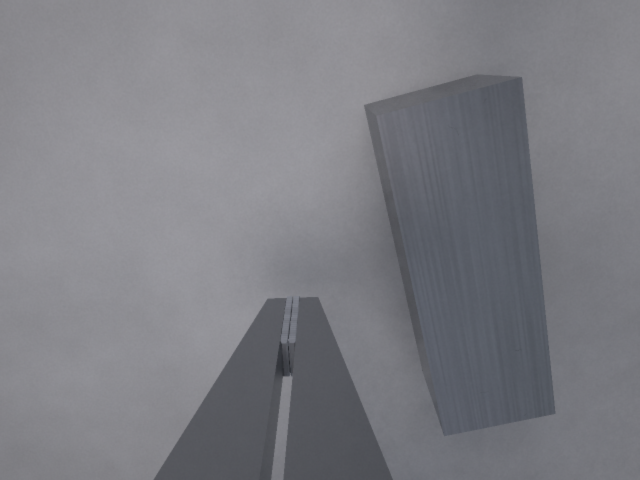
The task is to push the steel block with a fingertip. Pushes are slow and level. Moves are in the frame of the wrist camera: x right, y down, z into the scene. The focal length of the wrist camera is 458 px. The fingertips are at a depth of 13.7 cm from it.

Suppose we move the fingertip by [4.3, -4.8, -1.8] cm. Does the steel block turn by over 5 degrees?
Yes.
